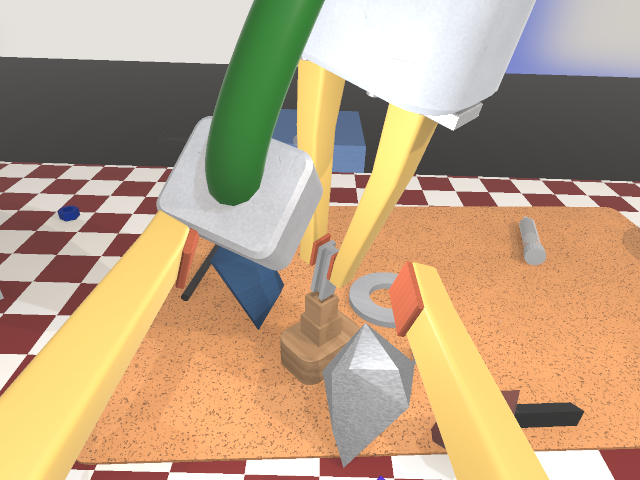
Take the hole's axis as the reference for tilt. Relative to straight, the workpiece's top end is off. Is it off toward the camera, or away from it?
toward
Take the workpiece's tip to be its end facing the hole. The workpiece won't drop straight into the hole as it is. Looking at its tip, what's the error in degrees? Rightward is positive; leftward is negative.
-7°
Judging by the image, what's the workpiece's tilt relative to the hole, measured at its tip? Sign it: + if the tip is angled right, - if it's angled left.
-7°
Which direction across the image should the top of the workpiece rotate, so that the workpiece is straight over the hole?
Left
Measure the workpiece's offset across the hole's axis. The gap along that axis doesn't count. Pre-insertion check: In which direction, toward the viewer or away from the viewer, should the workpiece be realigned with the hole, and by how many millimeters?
Toward the viewer, 2 mm
